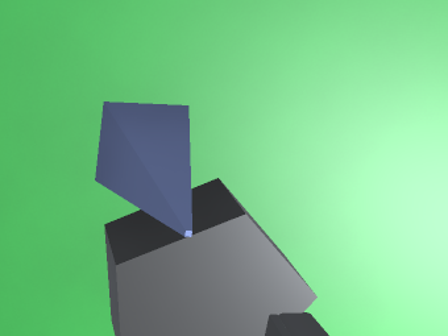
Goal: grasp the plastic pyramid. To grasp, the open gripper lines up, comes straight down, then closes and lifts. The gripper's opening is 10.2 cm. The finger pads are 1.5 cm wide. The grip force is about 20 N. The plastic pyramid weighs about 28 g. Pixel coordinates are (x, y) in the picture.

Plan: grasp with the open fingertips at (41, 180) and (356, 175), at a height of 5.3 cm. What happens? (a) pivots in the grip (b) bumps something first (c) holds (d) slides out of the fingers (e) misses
c
